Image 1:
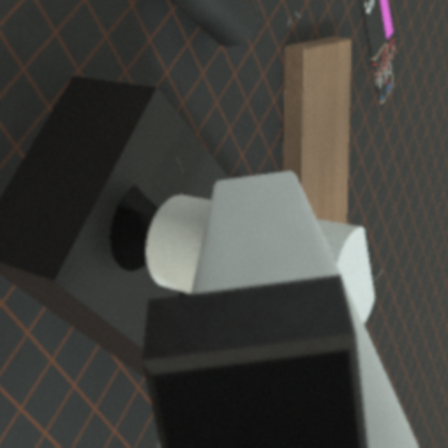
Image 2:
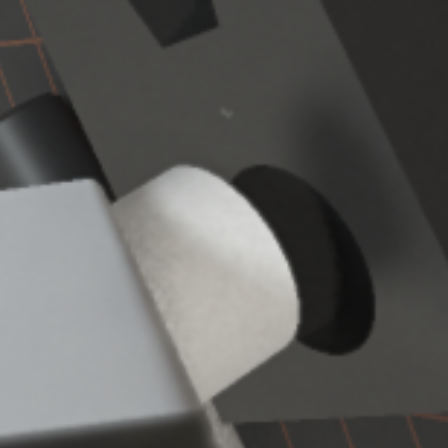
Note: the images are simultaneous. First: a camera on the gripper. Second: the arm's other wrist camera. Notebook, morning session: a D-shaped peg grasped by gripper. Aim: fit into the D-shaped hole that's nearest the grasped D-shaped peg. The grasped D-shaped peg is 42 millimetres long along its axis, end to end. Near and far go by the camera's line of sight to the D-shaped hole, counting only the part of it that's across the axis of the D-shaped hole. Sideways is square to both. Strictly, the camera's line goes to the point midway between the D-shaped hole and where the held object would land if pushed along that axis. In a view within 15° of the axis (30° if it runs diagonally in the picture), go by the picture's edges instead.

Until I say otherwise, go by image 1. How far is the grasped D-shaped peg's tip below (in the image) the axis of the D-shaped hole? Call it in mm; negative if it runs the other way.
+1

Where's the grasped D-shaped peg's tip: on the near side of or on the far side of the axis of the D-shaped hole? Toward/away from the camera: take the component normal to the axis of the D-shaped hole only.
far side

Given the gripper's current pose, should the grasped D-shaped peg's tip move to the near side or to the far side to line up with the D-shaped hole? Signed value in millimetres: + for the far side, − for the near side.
-3

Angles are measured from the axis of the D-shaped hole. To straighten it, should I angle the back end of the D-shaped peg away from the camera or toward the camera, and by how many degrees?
Away from the camera, 2 degrees

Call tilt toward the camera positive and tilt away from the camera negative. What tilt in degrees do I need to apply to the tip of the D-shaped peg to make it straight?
+2°

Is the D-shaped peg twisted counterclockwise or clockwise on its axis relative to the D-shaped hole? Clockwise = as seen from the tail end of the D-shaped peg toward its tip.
clockwise

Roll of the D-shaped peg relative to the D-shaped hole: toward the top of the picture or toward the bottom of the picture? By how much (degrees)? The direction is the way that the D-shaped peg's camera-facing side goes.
30° up

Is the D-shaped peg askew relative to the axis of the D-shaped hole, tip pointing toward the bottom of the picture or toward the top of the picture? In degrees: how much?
2° down

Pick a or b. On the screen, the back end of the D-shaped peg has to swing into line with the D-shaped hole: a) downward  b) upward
a
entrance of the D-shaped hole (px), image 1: x=140, y=225
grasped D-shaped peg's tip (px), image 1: x=175, y=240
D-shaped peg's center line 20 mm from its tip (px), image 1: x=255, y=258
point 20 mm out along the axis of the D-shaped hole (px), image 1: x=217, y=245
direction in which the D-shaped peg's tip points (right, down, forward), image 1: [-0.82, -0.02, 0.57]
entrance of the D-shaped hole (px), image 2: x=296, y=259
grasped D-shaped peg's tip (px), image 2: x=222, y=259
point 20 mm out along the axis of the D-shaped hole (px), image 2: x=138, y=355
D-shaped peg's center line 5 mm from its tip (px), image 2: x=182, y=284
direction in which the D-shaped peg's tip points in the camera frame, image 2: [0.80, -0.35, 0.49]
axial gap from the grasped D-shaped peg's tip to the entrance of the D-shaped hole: 8 mm
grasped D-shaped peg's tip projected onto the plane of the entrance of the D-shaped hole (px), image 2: x=280, y=225
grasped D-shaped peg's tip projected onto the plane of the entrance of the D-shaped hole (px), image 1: x=147, y=233
